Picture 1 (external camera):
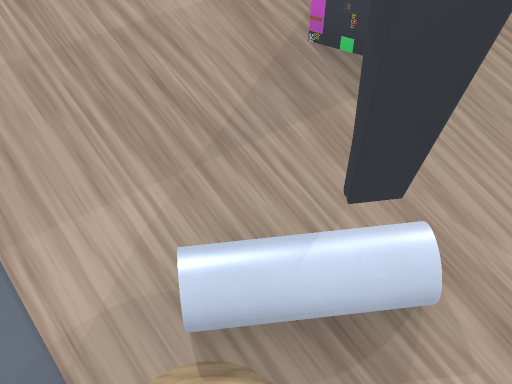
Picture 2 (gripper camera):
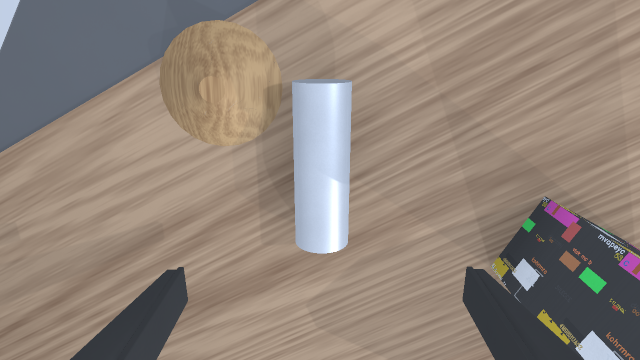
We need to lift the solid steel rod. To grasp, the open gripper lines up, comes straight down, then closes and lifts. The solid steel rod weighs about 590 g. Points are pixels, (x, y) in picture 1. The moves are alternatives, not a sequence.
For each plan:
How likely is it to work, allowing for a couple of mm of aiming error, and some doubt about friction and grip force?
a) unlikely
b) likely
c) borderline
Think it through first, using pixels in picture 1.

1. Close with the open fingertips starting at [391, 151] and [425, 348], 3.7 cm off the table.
Way in: clear.
Between the pads: nothing. They close 0.5 cm short of it.
Answer: a

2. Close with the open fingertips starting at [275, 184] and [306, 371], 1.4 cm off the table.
Way in: clear.
The fingers overlap it by 1.8 cm from their tips.
Width at the pads: 3.1 cm
Once gripped, the pads press on it head-on.
Weight: about 590 g
Center of mass: [306, 276], 0.6 cm horizontally from the middle of where it's gripped
The pads can hold that.
Answer: b
